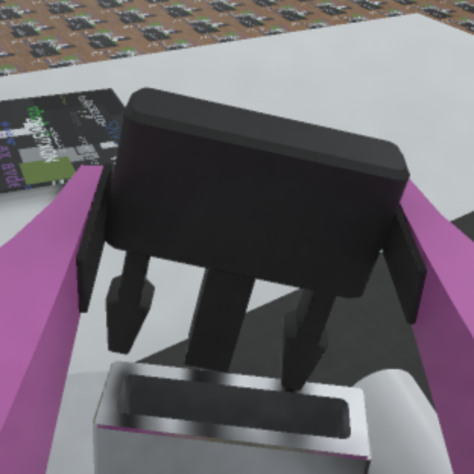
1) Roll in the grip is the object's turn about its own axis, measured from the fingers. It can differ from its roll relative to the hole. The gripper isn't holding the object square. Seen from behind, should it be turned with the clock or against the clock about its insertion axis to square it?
It should be turned against the clock.
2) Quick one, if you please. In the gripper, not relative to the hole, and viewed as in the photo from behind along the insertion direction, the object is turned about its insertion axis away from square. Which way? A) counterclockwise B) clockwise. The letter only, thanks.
B
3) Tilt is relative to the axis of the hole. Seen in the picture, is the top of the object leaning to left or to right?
right
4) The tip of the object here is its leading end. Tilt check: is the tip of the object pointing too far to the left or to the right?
left
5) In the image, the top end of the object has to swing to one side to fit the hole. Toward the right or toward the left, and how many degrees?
Toward the left, 9°
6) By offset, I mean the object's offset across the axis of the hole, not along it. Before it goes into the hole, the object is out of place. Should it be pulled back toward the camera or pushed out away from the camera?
Pulled back
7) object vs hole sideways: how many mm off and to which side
5.0 mm, left
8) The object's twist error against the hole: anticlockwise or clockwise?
The twist error is anticlockwise.
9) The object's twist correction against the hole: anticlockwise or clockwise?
The twist correction is clockwise.
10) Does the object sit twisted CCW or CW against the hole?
It sits twisted 2° CCW.
